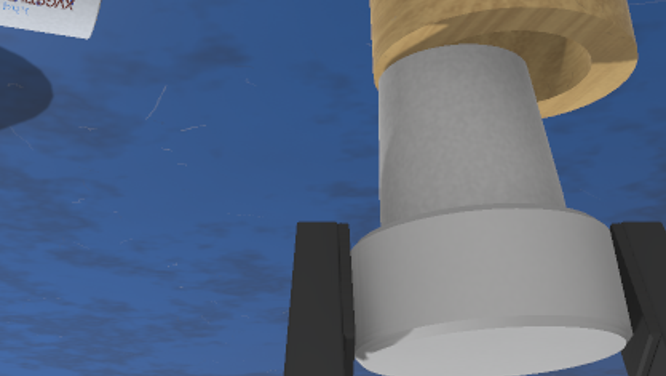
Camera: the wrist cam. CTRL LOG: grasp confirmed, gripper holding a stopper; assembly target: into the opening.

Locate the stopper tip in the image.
(452, 79)
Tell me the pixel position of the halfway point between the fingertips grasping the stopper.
(475, 249)
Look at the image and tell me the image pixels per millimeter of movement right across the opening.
6.9
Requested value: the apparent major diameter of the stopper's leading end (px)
149
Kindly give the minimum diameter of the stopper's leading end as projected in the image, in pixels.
64
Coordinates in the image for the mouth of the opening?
(503, 72)
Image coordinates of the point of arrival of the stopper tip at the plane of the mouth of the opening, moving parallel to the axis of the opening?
(451, 75)
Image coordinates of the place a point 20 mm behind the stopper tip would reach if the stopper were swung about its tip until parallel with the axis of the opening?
(465, 211)
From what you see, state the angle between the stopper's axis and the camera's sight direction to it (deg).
64.8
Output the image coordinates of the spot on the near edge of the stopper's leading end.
(446, 45)
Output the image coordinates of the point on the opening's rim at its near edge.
(500, 31)
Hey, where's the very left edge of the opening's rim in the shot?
(417, 80)
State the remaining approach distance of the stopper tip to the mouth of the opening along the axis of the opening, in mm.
0.6 mm
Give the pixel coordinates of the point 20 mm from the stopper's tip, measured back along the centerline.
(471, 211)
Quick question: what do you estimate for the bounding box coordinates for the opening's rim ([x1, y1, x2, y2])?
[416, 30, 591, 108]
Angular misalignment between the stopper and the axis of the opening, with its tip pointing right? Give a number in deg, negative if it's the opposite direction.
-2.4
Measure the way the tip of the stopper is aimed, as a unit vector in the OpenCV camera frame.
[-0.04, -0.84, 0.54]
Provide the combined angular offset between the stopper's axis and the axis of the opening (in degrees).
2.4
